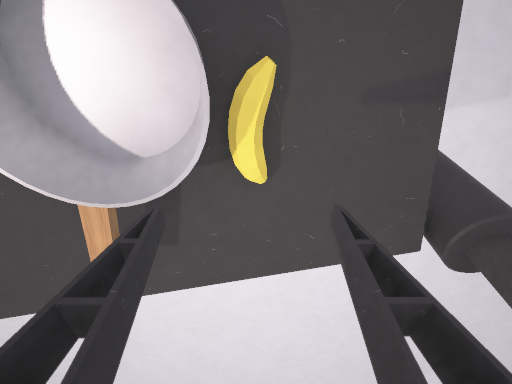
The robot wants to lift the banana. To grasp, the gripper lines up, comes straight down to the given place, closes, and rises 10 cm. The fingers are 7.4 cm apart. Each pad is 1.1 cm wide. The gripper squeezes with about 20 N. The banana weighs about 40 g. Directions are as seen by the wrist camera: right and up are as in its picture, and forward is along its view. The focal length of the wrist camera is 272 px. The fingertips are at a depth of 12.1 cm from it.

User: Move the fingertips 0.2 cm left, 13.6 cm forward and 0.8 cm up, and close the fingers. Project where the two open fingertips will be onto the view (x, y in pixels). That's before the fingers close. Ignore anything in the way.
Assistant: [211, 193] and [289, 194]

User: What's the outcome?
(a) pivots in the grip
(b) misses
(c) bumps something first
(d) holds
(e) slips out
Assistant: b

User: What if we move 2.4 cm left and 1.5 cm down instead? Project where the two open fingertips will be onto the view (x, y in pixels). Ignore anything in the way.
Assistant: [110, 247] and [278, 247]

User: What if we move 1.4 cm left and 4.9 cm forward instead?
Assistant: [168, 207] and [287, 208]

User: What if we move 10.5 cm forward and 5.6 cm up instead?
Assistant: [206, 136] and [296, 137]

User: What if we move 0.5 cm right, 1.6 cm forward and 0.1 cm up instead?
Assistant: [184, 208] and [331, 209]
